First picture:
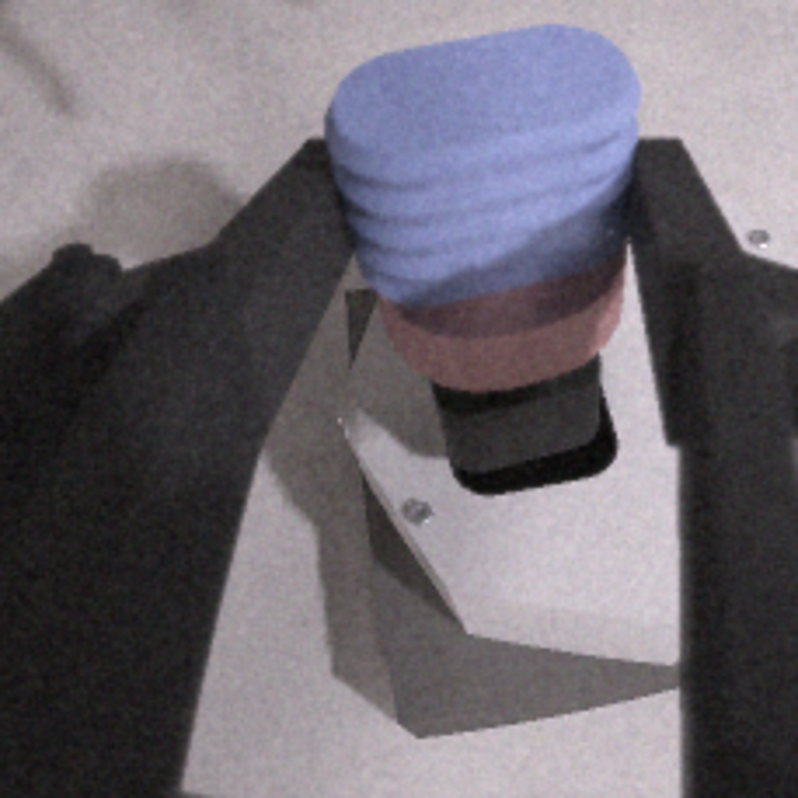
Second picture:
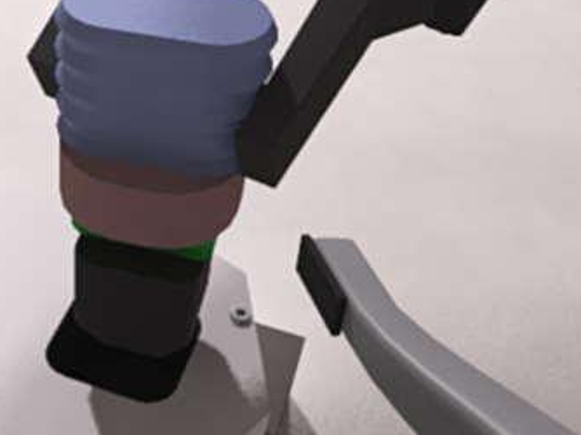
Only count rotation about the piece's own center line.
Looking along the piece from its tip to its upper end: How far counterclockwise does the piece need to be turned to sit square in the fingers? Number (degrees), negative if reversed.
+17
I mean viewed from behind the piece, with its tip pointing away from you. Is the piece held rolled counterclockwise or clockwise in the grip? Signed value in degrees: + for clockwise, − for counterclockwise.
-17
